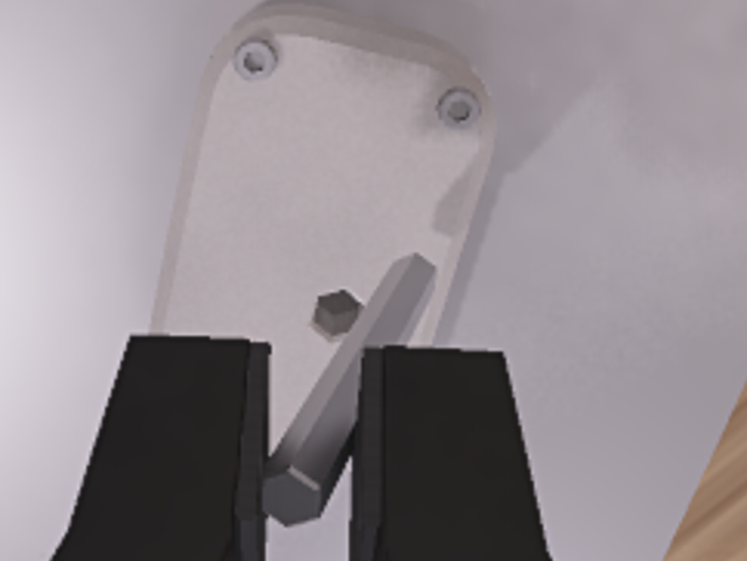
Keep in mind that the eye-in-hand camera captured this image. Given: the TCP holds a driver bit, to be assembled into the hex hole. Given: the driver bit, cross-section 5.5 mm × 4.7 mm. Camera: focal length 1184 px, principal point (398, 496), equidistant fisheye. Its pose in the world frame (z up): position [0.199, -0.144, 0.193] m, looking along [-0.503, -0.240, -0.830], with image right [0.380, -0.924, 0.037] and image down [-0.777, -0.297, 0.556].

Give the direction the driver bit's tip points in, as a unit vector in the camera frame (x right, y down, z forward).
[0.20, -0.50, 0.84]

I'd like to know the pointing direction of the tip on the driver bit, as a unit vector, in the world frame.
[0.04, -0.24, -0.97]

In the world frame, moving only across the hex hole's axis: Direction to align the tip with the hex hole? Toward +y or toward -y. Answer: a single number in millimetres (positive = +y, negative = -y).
5

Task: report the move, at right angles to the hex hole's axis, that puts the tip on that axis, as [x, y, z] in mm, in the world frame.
[-11.1, 4.7, 0.0]

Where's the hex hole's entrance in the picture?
(338, 315)

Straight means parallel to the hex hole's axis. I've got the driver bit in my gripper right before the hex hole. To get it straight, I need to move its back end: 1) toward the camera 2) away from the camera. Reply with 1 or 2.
2

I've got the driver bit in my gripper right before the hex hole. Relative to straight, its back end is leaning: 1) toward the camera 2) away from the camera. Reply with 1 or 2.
1

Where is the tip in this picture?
(414, 275)

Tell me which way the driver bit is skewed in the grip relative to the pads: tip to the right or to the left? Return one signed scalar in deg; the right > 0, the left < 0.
14

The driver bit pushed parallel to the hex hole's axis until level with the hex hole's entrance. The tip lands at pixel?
(411, 247)

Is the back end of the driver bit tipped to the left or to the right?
left

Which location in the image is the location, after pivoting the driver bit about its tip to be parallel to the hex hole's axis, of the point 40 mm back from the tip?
(440, 475)

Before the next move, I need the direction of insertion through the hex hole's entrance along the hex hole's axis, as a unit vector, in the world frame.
[0.00, 0.00, -1.00]

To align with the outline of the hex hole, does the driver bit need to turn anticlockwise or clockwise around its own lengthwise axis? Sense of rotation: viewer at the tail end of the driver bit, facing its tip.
Clockwise

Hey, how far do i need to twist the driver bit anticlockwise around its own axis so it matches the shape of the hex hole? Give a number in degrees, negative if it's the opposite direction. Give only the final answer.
-11

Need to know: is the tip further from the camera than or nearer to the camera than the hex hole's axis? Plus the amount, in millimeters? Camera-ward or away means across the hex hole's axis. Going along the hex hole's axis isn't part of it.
Nearer, 8 mm

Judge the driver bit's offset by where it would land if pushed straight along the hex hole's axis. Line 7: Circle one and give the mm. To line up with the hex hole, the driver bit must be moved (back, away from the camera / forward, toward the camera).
Back, away from the camera, 8 mm
